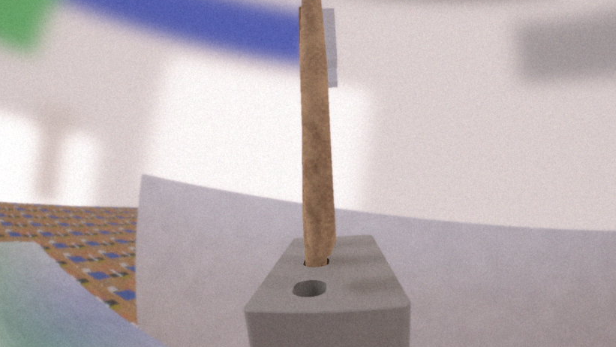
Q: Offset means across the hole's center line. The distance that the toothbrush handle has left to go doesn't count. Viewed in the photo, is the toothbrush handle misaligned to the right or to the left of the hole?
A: Right
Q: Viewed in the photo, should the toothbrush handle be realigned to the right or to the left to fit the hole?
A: Left
